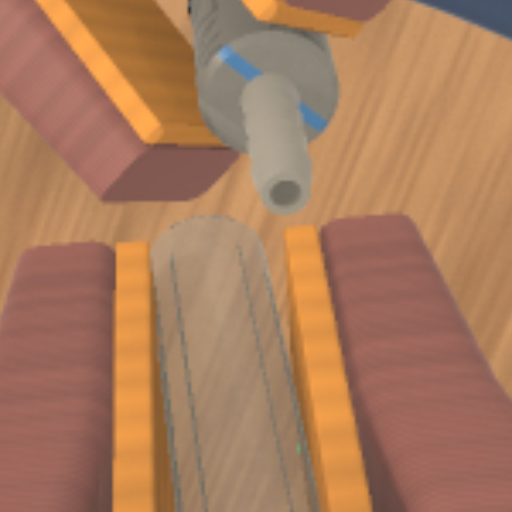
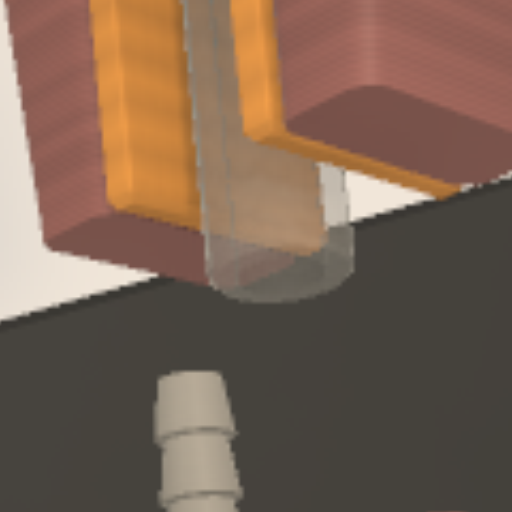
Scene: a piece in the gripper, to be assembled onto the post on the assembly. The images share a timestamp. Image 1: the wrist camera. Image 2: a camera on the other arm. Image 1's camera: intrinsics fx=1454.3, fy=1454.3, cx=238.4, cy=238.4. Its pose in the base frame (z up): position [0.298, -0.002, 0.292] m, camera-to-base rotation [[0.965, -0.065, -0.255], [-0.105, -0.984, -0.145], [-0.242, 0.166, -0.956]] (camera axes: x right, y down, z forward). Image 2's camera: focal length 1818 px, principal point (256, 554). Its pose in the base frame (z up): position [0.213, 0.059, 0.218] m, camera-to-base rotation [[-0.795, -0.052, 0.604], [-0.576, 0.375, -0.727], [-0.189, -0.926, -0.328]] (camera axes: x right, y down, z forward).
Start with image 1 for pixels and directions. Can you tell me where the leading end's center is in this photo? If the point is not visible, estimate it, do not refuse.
(206, 259)
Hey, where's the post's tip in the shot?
(285, 193)
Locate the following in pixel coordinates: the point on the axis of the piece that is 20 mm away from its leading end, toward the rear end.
(242, 478)
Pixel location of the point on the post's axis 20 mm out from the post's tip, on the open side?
(317, 378)
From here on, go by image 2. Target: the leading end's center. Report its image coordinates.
(281, 275)
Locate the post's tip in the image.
(189, 380)
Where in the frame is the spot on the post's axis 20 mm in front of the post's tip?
(155, 35)
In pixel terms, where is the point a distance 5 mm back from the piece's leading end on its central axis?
(273, 189)
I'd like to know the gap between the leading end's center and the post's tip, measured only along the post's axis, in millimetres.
4.4 mm
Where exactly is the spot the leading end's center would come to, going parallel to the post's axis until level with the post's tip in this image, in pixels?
(290, 355)
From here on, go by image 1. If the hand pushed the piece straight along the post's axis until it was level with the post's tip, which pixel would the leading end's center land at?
(203, 223)
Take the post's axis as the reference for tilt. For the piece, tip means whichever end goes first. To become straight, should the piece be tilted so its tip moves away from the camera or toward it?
It should be tilted so its tip moves away from the camera.
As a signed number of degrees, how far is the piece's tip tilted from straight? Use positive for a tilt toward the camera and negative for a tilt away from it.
+4°
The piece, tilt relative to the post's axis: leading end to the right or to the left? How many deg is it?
left, 3°
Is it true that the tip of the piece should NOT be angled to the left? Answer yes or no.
yes
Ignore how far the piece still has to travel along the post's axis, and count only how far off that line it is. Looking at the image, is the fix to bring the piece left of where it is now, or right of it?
The fix is to bring it right.
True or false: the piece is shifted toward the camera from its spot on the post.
False
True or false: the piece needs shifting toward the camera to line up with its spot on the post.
True
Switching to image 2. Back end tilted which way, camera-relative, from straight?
Away from the camera.
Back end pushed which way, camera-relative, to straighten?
Toward the camera.
